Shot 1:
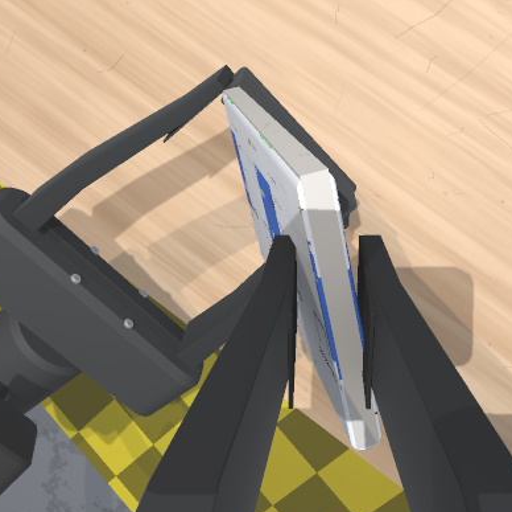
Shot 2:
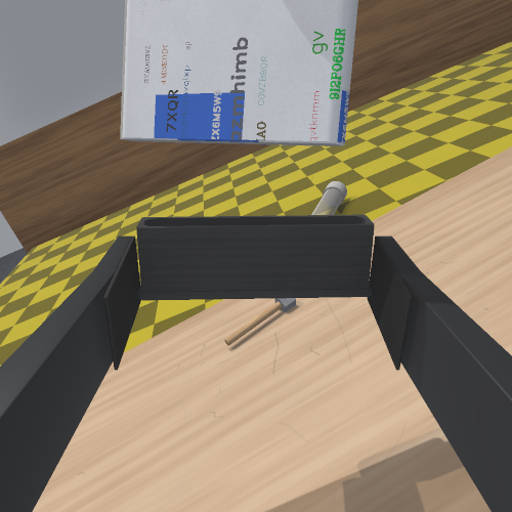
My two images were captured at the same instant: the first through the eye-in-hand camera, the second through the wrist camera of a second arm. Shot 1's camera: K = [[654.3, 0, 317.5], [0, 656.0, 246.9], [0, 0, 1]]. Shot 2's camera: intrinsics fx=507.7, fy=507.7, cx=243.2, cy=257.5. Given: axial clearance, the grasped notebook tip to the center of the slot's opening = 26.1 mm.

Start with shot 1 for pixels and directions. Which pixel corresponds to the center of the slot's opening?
(291, 155)
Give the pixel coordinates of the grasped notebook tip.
(252, 178)
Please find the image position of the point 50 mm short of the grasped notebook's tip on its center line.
(278, 218)
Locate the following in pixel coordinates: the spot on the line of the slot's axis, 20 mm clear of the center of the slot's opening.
(291, 172)
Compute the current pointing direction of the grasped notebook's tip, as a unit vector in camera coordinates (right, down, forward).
[-0.25, -0.35, 0.90]
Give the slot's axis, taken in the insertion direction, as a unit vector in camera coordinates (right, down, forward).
[-0.03, -0.45, 0.89]
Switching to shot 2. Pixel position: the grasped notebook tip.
(222, 142)
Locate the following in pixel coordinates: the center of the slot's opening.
(255, 221)
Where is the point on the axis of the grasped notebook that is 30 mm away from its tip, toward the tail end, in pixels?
(229, 28)
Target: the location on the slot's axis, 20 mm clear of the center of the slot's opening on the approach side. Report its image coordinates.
(255, 157)
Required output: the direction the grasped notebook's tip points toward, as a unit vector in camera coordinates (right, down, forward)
[-0.07, 0.99, 0.14]
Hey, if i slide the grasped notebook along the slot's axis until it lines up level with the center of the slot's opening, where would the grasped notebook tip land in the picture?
(223, 232)
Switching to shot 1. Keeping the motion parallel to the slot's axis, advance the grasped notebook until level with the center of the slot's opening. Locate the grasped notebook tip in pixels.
(256, 156)
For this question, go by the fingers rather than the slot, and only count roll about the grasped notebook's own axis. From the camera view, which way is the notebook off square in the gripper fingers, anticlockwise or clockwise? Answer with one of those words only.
anticlockwise
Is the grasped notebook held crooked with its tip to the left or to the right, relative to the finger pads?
Left
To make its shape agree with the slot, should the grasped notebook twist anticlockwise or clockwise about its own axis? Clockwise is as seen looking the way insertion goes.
Anticlockwise
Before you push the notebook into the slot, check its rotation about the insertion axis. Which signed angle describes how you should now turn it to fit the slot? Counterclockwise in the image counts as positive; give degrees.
+31°
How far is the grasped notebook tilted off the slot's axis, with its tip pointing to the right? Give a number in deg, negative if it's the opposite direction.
-12
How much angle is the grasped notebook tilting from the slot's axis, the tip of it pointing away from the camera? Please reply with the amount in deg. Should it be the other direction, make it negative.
7
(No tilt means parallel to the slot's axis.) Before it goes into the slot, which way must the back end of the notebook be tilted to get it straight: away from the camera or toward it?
The back end must be tilted 7° away from the camera.
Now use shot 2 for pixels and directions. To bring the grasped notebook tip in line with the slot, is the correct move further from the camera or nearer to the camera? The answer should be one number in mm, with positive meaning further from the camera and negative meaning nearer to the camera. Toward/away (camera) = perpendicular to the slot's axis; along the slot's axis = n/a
11
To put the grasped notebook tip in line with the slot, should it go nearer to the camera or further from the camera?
Further
